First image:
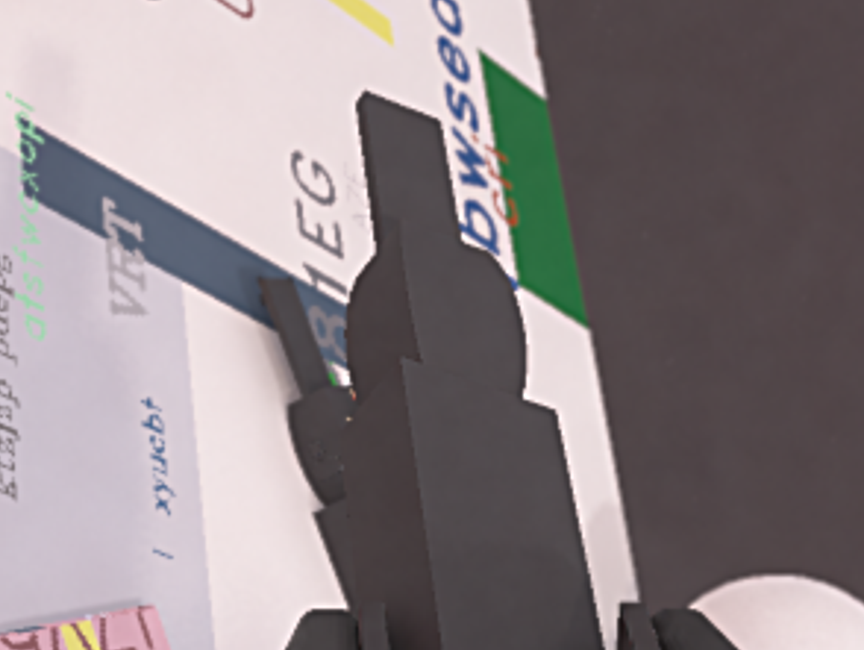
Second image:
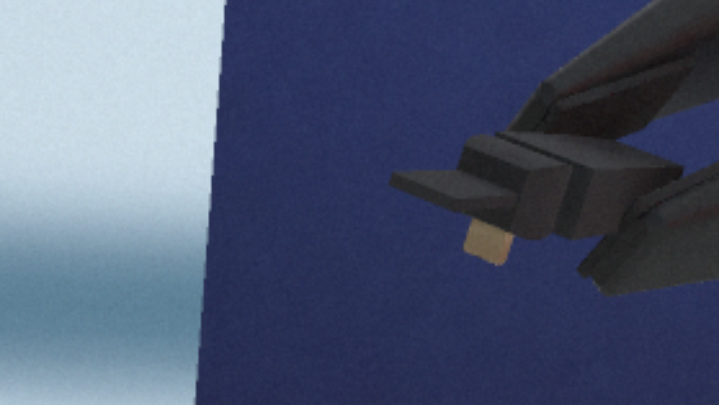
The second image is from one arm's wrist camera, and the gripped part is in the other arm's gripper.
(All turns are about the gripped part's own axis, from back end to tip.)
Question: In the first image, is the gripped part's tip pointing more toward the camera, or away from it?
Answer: away
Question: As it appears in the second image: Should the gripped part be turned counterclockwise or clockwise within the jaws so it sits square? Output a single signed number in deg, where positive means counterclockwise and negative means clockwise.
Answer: -29
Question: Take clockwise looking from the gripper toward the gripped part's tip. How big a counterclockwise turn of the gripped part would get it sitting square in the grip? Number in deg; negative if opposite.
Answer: 29
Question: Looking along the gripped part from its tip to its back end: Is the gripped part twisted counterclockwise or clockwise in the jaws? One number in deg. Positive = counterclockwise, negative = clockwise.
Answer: 29
